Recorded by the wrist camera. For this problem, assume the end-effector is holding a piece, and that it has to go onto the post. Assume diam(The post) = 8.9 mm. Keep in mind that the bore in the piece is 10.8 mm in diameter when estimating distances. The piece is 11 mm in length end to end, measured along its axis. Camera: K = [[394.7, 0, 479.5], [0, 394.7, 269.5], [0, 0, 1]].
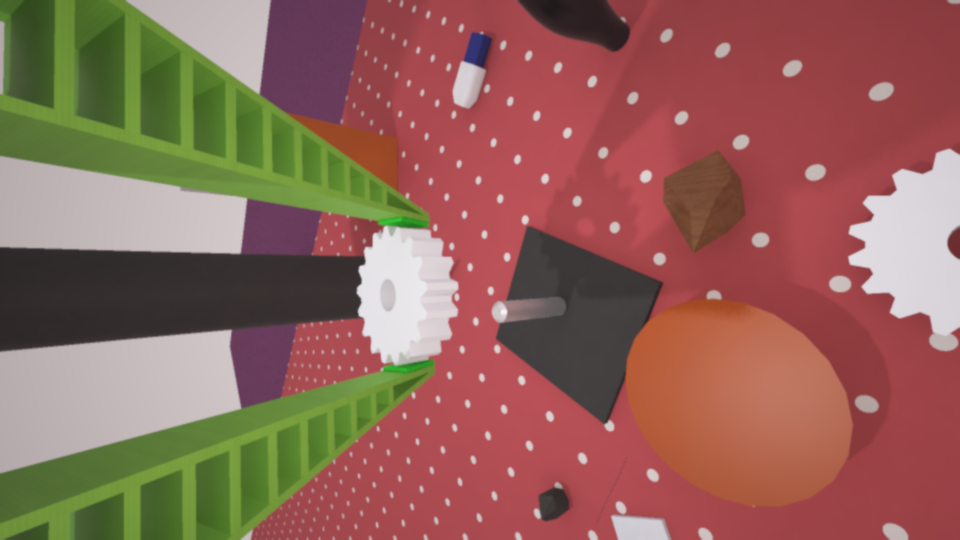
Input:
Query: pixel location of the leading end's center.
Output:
(417, 293)

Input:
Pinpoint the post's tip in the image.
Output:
(496, 312)

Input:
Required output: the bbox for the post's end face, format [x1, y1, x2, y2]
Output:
[491, 305, 501, 319]

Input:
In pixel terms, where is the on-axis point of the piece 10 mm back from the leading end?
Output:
(391, 295)

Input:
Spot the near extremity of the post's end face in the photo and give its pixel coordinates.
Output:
(501, 312)

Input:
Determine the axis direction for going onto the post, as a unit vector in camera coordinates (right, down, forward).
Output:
[0.77, 0.00, 0.64]

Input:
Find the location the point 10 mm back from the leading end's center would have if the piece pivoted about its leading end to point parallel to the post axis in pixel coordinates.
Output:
(391, 295)

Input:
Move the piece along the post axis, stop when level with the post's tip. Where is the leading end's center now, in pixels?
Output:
(501, 289)

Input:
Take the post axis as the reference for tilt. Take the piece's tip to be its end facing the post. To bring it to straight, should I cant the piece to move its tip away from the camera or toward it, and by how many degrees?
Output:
Tip toward the camera, 2°

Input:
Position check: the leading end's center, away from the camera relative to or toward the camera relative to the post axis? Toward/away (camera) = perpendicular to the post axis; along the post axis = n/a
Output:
toward

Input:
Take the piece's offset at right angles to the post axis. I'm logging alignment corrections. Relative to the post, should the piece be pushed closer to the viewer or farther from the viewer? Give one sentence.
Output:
It should be pushed farther from the viewer.

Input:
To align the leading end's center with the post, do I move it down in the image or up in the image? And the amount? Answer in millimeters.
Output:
9.3 mm down

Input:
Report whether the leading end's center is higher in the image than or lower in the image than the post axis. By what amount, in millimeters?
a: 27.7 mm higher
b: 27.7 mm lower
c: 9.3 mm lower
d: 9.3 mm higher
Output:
d
